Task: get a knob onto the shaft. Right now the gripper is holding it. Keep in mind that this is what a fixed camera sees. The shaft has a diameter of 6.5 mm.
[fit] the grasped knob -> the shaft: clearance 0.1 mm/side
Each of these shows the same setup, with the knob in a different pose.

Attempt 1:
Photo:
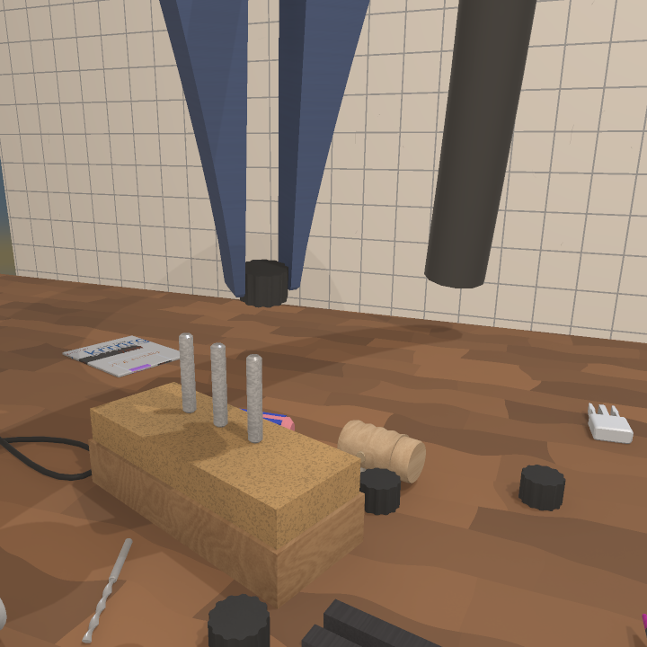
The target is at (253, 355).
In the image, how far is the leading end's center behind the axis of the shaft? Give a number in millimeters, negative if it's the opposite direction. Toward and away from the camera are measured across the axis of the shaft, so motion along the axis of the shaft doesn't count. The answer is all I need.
8.0
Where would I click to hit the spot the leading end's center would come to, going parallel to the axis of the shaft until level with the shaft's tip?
(264, 349)

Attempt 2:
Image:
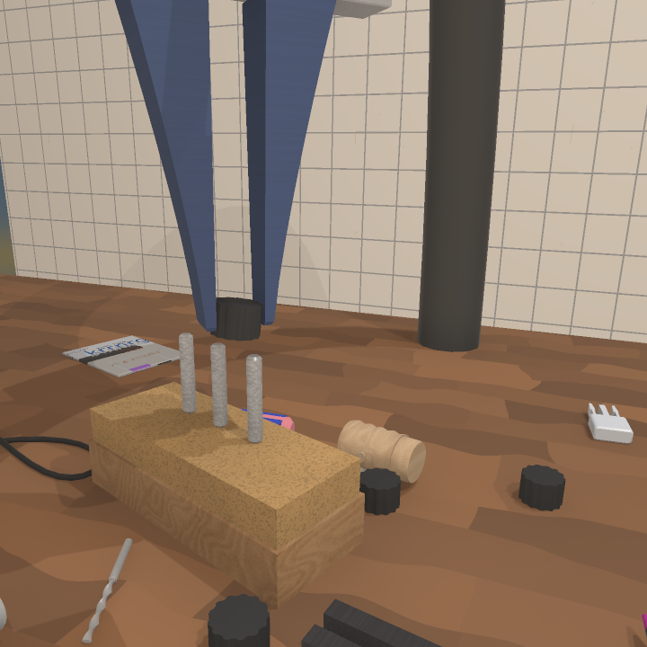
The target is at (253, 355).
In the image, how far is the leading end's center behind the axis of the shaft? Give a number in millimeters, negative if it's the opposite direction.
-2.4
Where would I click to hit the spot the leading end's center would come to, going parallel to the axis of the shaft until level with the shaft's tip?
(235, 358)
